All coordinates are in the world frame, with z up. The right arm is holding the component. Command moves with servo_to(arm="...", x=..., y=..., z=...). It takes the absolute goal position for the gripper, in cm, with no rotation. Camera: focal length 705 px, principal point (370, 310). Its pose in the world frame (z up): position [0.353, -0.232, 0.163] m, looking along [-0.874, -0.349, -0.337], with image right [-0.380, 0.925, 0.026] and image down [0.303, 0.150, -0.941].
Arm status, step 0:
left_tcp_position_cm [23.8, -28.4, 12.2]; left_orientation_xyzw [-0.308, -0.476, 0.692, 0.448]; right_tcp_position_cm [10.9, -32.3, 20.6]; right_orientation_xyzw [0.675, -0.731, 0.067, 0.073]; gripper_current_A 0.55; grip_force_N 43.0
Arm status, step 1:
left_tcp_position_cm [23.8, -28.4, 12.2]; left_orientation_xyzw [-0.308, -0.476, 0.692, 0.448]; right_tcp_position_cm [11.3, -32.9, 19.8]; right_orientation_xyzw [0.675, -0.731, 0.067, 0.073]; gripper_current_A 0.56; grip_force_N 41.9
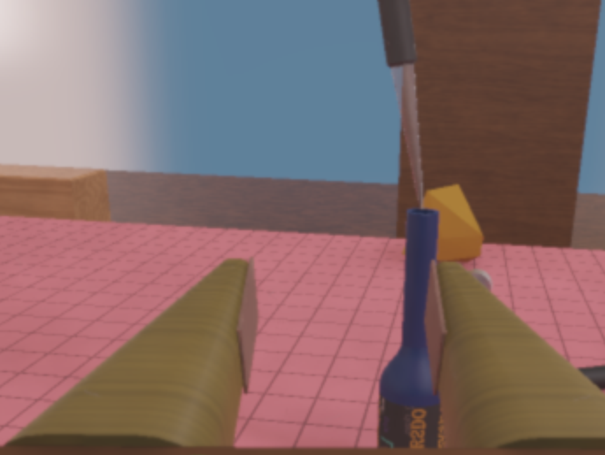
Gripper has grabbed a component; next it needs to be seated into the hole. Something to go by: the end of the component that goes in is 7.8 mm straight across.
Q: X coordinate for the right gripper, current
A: 11.3

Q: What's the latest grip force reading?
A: 41.9 N
